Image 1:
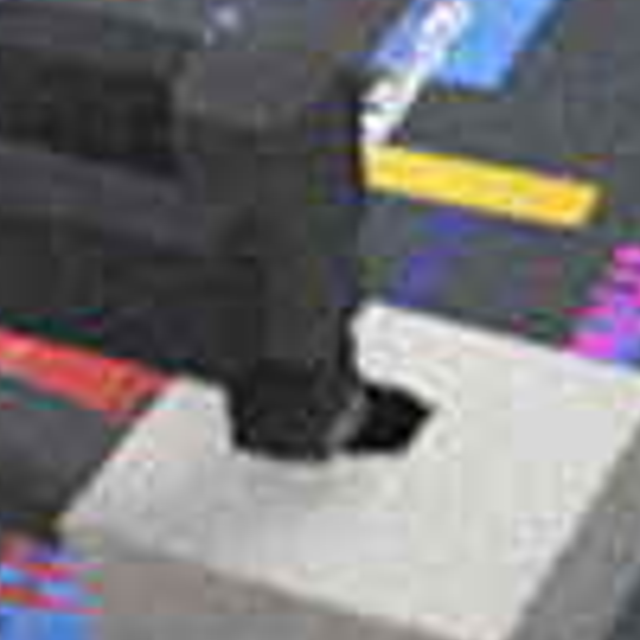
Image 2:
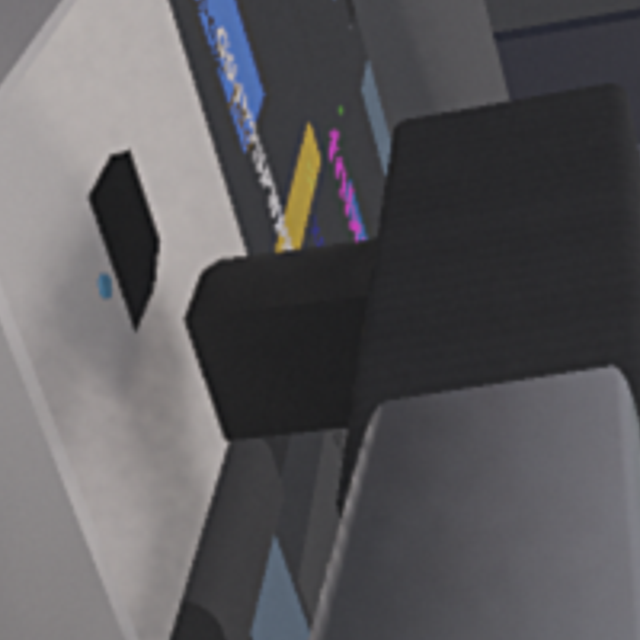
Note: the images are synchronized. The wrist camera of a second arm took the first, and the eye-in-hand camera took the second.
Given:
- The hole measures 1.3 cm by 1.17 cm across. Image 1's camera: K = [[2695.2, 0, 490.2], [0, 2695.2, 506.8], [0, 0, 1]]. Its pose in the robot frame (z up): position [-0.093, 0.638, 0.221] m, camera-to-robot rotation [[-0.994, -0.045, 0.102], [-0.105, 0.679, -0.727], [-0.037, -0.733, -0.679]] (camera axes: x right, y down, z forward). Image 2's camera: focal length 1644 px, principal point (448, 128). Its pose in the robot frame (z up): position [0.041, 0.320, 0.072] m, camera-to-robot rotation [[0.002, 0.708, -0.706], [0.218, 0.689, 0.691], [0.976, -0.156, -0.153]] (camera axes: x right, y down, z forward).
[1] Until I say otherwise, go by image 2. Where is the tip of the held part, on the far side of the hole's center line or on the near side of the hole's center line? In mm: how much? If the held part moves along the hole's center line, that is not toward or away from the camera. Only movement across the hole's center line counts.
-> Far side, 2 mm
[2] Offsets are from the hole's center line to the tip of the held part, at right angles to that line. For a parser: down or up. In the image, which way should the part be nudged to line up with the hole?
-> up
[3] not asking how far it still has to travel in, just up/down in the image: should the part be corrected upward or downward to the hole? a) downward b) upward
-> b
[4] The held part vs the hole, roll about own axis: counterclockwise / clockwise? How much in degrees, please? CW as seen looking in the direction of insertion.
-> Counterclockwise, 2°
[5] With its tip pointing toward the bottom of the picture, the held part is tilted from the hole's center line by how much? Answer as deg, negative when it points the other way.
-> -1
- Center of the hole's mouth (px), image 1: (374, 420)
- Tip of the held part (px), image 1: (302, 427)
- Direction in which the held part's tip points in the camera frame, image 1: [0.06, 0.73, 0.68]
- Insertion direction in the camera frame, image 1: [0.04, 0.73, 0.68]
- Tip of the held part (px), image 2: (216, 339)
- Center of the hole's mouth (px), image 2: (129, 229)
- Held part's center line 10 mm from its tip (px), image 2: (333, 325)
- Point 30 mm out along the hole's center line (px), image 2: (486, 174)
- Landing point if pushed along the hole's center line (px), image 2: (152, 348)
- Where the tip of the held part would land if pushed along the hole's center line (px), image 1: (307, 465)
